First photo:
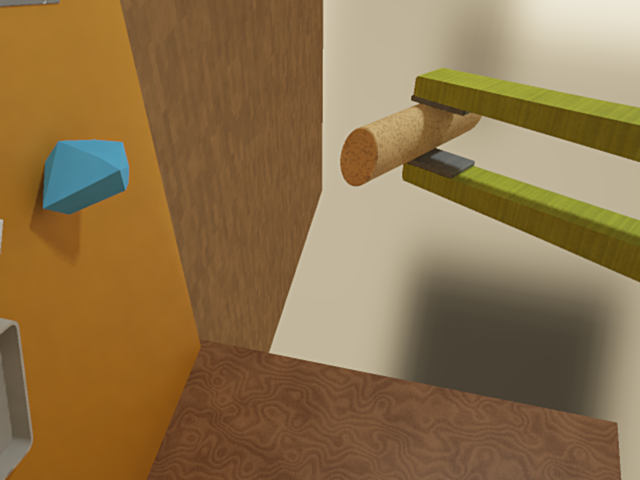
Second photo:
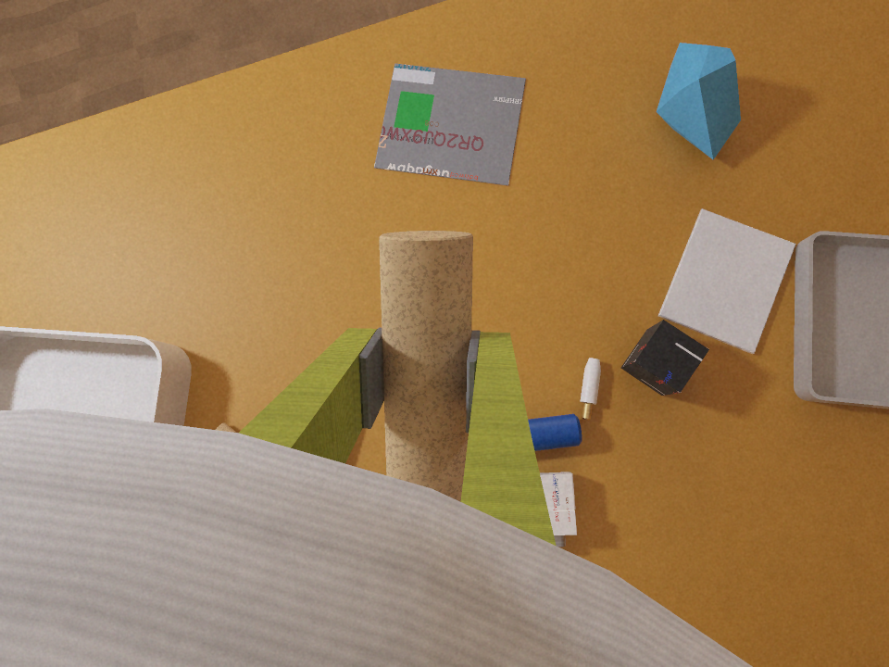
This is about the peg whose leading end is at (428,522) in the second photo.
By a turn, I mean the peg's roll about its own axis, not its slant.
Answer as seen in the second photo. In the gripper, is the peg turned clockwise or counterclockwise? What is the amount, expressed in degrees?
14.3° counterclockwise
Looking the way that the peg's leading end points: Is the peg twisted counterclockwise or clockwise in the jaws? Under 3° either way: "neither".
counterclockwise
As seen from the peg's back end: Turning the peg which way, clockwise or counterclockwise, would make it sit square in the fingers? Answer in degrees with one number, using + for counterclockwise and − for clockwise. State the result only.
-14.3
